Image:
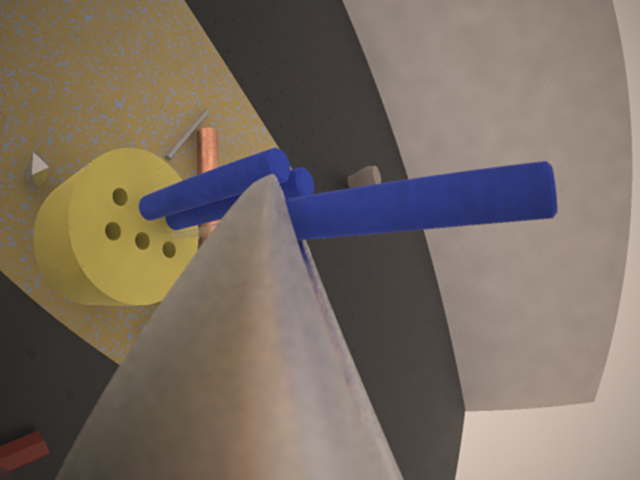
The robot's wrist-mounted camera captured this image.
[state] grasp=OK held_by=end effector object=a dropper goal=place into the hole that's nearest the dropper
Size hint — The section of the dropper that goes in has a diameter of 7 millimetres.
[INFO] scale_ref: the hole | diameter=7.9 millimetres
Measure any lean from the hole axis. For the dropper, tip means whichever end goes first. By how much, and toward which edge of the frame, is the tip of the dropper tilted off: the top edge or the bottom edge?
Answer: 2.5° toward the top edge
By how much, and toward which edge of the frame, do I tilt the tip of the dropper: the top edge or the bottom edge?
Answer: 2.5° toward the bottom edge
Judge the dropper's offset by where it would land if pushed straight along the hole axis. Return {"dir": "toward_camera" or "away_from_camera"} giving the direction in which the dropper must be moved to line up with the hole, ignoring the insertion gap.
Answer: {"dir": "away_from_camera"}
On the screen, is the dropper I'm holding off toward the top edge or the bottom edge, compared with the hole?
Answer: bottom
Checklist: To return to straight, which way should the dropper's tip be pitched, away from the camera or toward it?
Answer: The tip should be pitched 5.9° toward the camera.
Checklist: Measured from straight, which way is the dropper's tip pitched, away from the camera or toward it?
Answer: The tip is pitched 5.9° away from the camera.
